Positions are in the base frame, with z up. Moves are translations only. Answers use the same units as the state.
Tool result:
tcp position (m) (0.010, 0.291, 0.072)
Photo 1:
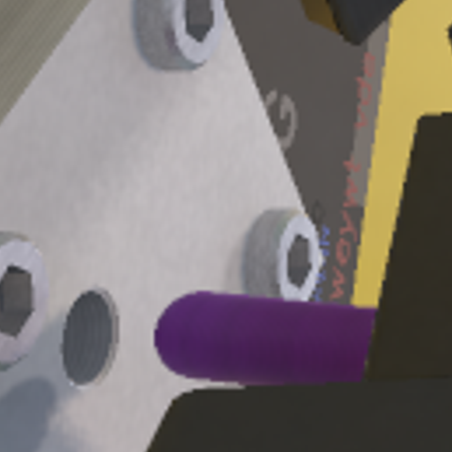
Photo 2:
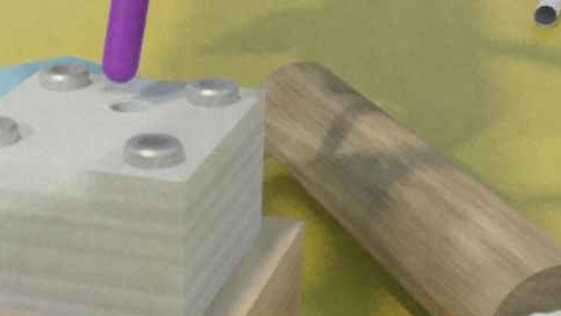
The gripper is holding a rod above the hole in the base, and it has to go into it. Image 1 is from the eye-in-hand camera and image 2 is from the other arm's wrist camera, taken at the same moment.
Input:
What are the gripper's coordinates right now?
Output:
(0.010, 0.291, 0.072)
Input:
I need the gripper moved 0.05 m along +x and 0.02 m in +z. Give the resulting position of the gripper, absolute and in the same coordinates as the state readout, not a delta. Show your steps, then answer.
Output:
Now at (0.010, 0.291, 0.072)
Move by (0.050, 0.000, 0.020)
x: 0.010 + 0.050 = 0.060
y: 0.291 + 0.000 = 0.291
z: 0.072 + 0.020 = 0.092
=> (0.060, 0.291, 0.092)
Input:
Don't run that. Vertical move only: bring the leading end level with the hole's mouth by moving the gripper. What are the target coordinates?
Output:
(0.010, 0.291, 0.069)
